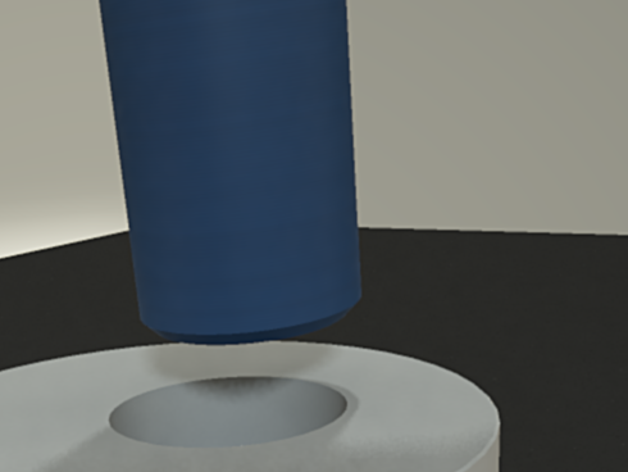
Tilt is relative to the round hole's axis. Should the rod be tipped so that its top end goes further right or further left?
right
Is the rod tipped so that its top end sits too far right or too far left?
left
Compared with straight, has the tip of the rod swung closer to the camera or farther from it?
farther
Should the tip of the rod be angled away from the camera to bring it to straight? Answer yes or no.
no
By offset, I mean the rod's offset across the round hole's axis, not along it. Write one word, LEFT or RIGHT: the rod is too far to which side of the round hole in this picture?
RIGHT
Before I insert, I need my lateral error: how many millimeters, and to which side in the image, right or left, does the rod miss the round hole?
4.0 mm, right
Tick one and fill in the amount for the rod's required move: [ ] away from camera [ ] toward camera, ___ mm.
Toward camera, 4.3 mm
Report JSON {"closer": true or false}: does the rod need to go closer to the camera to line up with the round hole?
{"closer": true}
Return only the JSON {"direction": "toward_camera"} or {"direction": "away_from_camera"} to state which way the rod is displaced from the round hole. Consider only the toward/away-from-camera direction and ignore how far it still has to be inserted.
{"direction": "away_from_camera"}
